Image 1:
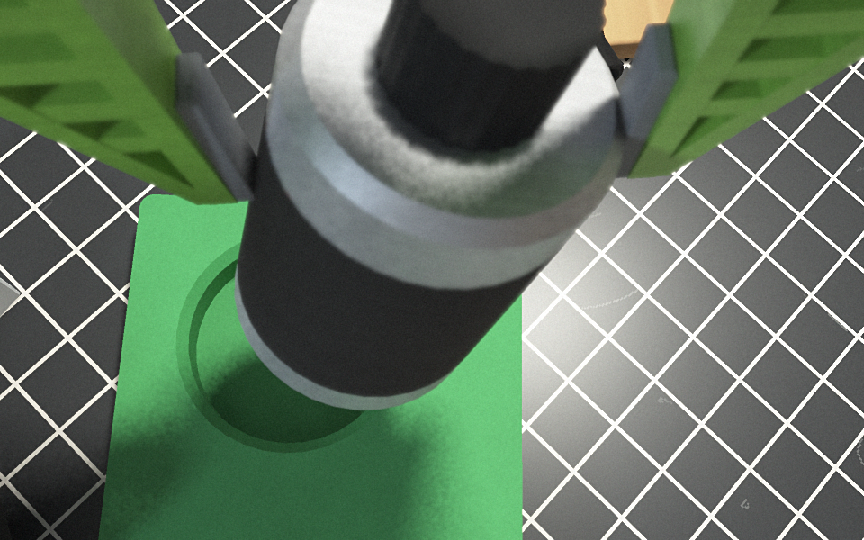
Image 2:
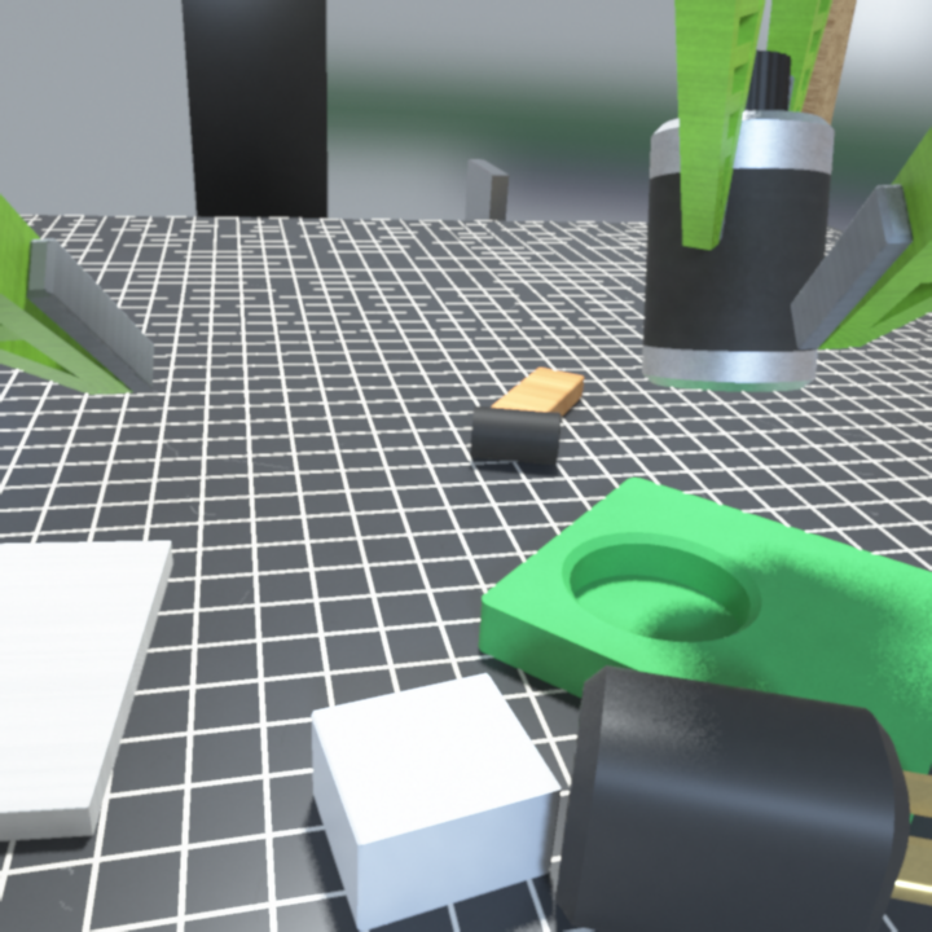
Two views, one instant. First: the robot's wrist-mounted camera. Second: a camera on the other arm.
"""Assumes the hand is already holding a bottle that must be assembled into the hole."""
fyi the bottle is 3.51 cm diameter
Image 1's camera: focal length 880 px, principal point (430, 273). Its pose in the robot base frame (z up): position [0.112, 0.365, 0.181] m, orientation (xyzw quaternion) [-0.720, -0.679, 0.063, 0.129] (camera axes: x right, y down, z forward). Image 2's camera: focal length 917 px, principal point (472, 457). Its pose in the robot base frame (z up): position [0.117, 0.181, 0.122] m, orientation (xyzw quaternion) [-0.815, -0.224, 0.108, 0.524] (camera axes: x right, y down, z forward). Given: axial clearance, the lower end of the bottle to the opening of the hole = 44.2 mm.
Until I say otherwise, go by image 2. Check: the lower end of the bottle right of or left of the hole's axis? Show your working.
Lower end at (726, 383), hole at (660, 581)
Gap along the axis ≈ 44.2 mm
Pushed straight in, it lands at (692, 562)
Its miss has a component of 28.0 px right
Scale that way ≈ 4.55 px/mm
Offset = 28.0 / 4.55 = 6.2 mm
=> right
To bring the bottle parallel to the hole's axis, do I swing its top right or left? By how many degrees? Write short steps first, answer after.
Lower end at (726, 383)
50 mm back along its center line: (740, 134)
If it were straight, that would be at (773, 132)
The difference has a component of 32.4 px left
At about 5.34 px/mm, that's 32.4 / 5.34 = 6.1 mm
Its top leans asin(6.1 / 50) = 7° that way, so its lower end points right
=> right, 7°
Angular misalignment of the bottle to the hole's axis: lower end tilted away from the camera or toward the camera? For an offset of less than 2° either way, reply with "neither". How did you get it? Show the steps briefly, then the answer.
If it were straight, the bottle would be seen about 71° from end-on
It's seen about 84° from end-on
Its top leans 84 - 71 = 13° away from the camera, so its lower end points toward the camera
=> toward
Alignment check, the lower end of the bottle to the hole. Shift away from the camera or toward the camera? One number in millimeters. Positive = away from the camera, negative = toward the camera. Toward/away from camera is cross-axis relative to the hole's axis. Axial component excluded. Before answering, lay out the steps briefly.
Image 2: lower end at (726, 383), hole at (660, 581)
Image 1: lower end at (356, 297), hole at (291, 337)
Let g be the gap along the axis, d the offset away from image 2's camera, and s the offset to the right in image 2
s ≈ 6.2 mm
In image 2 it looks 43.4 mm out along the axis: 0.85 g + 0.52 d - 0.01 s = 43.4
In image 1 it looks 10.6 mm across the axis (right is positive): 1.0 d - 0.07 s = 10.6
Solving: g = 44.4 mm, d = 11.0 mm
=> -11.0
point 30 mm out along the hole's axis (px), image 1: (279, 299)
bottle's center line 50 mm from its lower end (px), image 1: (459, 86)
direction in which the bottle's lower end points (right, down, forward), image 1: [-0.27, 0.43, 0.86]
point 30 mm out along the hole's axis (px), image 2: (681, 460)
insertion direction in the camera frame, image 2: [-0.06, 0.90, 0.43]
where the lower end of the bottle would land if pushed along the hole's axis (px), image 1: (355, 353)
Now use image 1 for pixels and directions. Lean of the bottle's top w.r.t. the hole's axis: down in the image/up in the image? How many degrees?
up, 10°
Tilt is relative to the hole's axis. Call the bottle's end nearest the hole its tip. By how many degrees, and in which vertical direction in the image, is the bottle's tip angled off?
10° down
